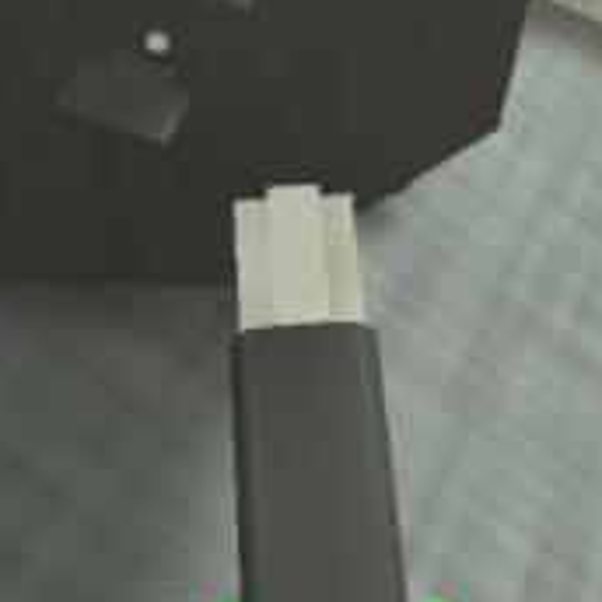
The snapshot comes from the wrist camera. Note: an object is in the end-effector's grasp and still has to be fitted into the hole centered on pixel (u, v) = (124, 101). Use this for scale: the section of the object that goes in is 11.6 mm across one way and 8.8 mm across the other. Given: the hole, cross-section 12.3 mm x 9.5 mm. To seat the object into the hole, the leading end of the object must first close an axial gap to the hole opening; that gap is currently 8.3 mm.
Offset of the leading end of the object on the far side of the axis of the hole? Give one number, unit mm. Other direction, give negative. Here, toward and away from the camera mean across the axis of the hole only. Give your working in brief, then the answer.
Tip at (292, 212), hole at (124, 101)
Gap along the axis ≈ 8.3 mm
Pushed straight in, it lands at (292, 156)
Its miss has a component of 46.6 px further from the camera
Scale that way ≈ 7.15 px/mm
Offset = 46.6 / 7.15 = 6.5 mm
So: 6.5
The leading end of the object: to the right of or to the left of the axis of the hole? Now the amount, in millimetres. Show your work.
Tip at (292, 212), hole at (124, 101)
Gap along the axis ≈ 8.3 mm
Pushed straight in, it lands at (292, 156)
Its miss has a component of 170.2 px to the right
Scale that way ≈ 9.63 px/mm
Offset = 170.2 / 9.63 = 17.7 mm
So: 17.7 mm right
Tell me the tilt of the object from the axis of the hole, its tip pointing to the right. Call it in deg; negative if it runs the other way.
-4
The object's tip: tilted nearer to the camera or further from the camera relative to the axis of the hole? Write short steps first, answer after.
Tip at (292, 212)
30 mm back along its center line: (315, 508)
If it were straight, that would be at (297, 470)
The difference has a component of 47.6 px further from the camera
At about 6.61 px/mm, that's 47.6 / 6.61 = 7.2 mm
Its back end leans asin(7.2 / 30) = 14° that way, so its tip points nearer to the camera
So: nearer
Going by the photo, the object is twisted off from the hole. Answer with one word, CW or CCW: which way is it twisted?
CCW
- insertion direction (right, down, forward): [-0.03, -0.65, 0.76]
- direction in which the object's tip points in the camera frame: [-0.08, -0.82, 0.57]
